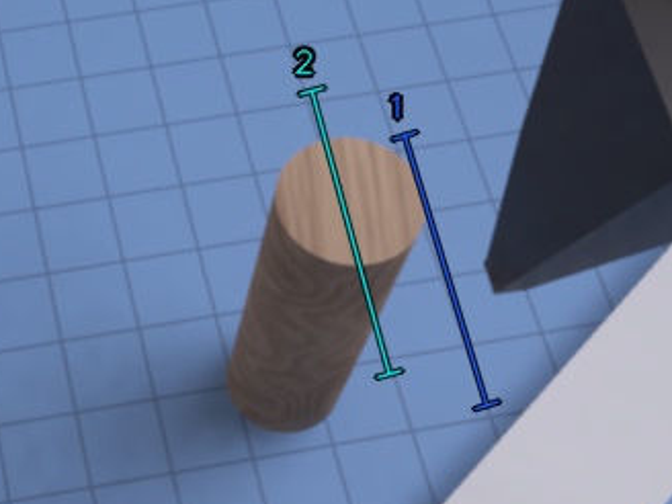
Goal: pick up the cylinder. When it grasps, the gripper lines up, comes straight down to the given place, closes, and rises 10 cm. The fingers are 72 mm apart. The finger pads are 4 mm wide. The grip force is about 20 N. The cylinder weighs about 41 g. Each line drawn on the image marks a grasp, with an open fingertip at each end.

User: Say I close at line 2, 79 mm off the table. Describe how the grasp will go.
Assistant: It's held firmly, and lifts cleanly.
